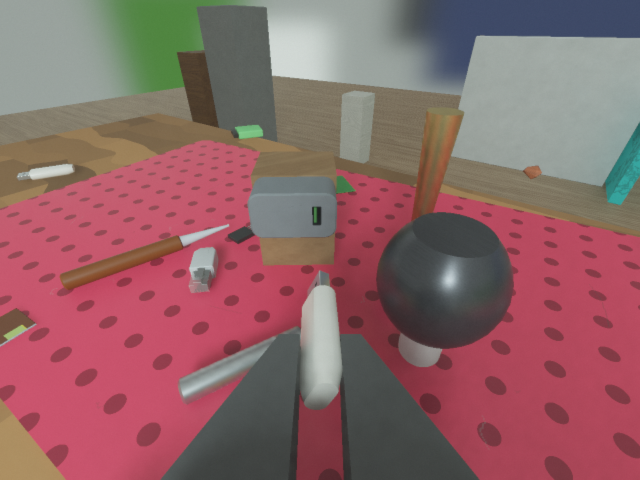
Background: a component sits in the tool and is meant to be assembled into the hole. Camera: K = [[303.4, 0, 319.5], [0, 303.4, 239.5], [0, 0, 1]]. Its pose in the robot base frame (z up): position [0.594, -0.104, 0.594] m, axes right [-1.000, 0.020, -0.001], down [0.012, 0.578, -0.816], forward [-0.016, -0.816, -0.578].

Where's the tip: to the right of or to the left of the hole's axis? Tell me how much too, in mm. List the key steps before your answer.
Tip at [318, 282], hole at [316, 216]
Gap along the axis ≈ 54.8 mm
Pushed straight in, it lands at [316, 215]
Its miss has a component of 0.1 px left
Scale that way ≈ 1.75 px/mm
Offset = 0.1 / 1.75 = 0.1 mm
Answer: Left, 0.1 mm
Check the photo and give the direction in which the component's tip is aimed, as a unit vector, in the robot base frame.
[0.00, -0.99, -0.11]
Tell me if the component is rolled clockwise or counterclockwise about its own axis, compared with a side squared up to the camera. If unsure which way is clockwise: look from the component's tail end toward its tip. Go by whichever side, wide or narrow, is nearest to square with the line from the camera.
Clockwise
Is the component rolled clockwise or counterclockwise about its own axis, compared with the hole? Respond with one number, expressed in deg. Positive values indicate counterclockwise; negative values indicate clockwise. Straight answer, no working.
-27
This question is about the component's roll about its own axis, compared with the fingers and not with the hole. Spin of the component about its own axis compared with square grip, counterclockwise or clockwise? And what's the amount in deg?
Clockwise, 26 degrees
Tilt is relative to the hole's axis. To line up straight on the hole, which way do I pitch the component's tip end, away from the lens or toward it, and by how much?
Toward the lens, 6°
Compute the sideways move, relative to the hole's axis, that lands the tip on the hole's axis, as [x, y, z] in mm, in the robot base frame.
[-0.1, 0.0, -0.1]
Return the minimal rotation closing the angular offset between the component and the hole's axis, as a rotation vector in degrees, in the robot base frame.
[-6, 0, 0]
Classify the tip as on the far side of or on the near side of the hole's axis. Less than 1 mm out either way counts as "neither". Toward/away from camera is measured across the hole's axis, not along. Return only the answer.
neither
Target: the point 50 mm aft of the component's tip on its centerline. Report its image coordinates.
[320, 391]
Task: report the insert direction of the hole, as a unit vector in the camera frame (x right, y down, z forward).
[-0.02, -0.58, 0.82]
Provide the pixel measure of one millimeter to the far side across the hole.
1.5
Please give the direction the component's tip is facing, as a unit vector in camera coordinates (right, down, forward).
[-0.02, -0.49, 0.87]
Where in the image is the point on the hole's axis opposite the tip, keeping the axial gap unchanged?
[318, 282]
